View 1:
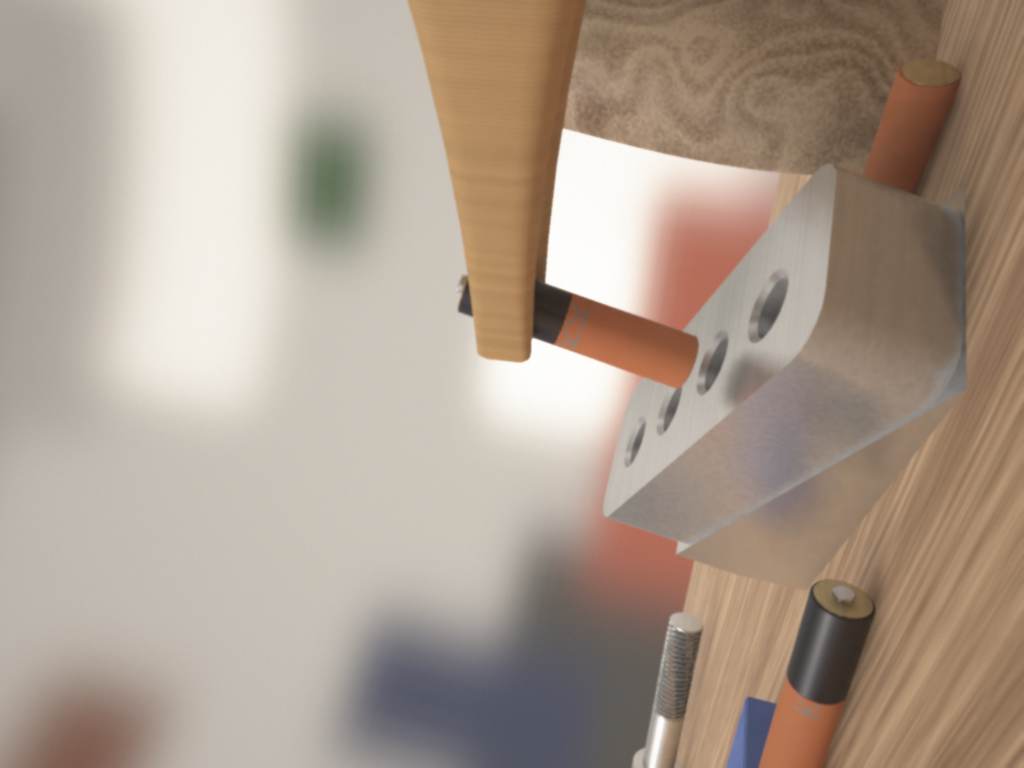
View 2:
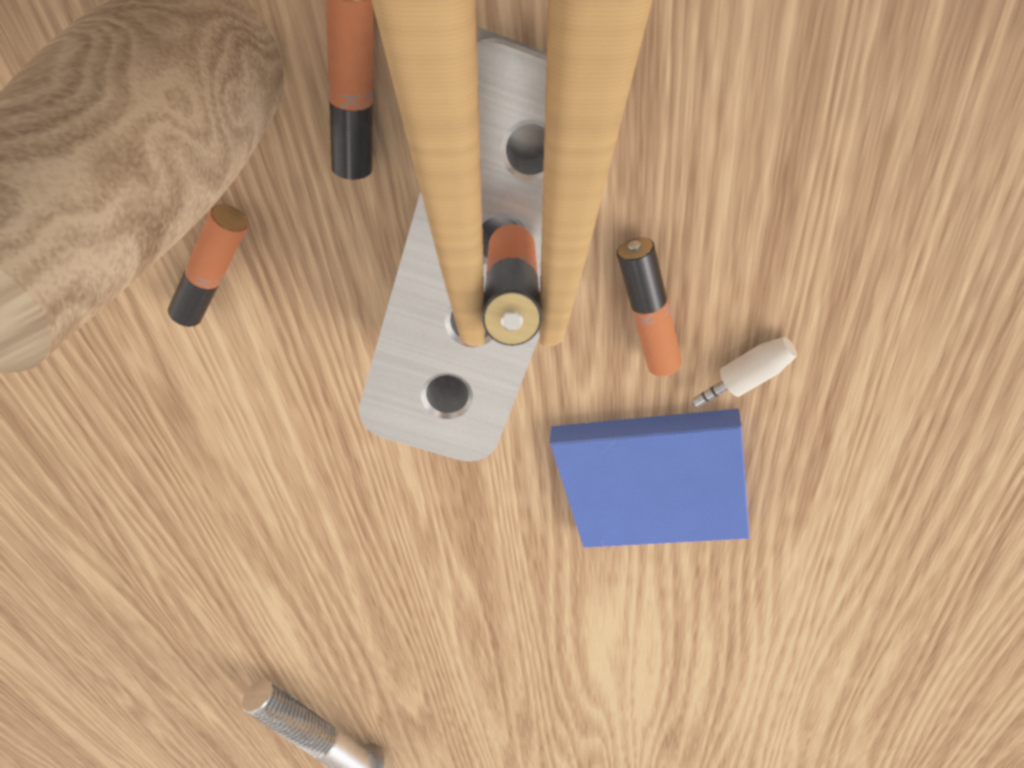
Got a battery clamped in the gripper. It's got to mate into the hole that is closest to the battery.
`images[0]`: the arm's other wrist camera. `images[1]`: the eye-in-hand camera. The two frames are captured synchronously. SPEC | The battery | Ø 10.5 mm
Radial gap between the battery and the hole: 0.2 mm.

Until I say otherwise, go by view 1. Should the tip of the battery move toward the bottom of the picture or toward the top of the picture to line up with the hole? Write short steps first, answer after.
Tip at (687, 363), hole at (712, 362)
Gap along the axis ≈ 5.0 mm
Pushed straight in, it lands at (712, 371)
Its miss has a component of 8.6 px toward the bottom of the picture
Scale that way ≈ 5.32 px/mm
Offset = 8.6 / 5.32 = 1.6 mm
Answer: Up

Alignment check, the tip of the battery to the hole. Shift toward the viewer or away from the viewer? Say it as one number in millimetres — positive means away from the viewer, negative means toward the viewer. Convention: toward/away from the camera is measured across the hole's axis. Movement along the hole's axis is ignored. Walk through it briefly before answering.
View 1: tip at (687, 363), hole at (712, 362)
View 2: tip at (512, 246), hole at (500, 240)
Let g be the gap along the axis, d the offset away from view 1's camera, and s the offset downward in view 1
s ≈ 1.6 mm
In view 1 it looks 4.1 mm out along the axis: 0.96 g + 0.29 d = 4.1
In view 2 it looks 2.7 mm across the axis (right is positive): -0.76 d + 0.65 s = 2.7
Solving: g = 4.9 mm, d = -2.2 mm
Answer: 2.2
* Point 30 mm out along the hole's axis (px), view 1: (564, 310)
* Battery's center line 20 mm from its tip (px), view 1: (587, 327)
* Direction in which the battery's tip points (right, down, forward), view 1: [0.94, 0.33, 0.06]
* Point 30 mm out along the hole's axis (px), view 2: (497, 283)
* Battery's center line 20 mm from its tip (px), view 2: (512, 275)
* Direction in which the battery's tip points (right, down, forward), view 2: [0.00, -0.45, 0.90]
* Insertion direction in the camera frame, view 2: [0.00, -0.45, 0.90]
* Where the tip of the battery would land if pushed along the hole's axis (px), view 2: (512, 240)
